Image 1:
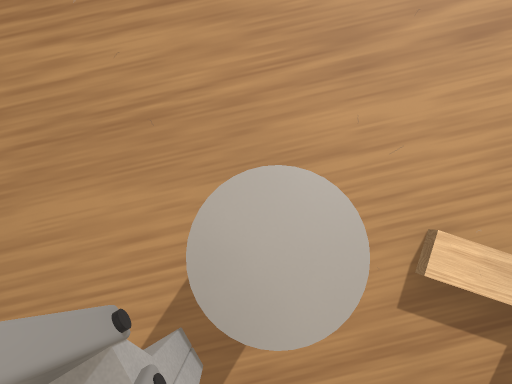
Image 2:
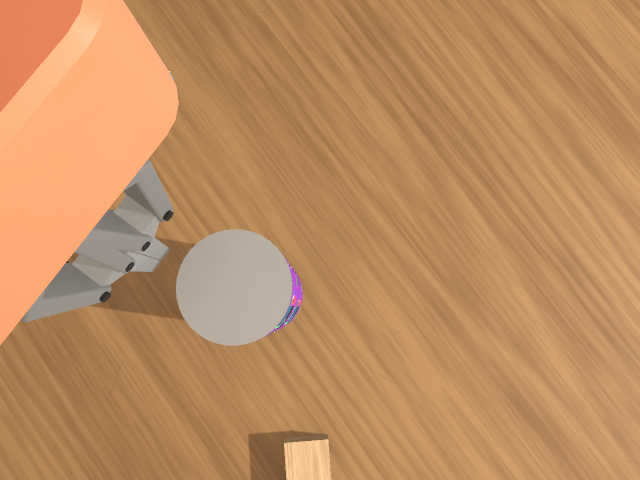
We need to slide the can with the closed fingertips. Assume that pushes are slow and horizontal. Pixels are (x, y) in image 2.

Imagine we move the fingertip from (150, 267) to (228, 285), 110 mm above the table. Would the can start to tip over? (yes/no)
yes
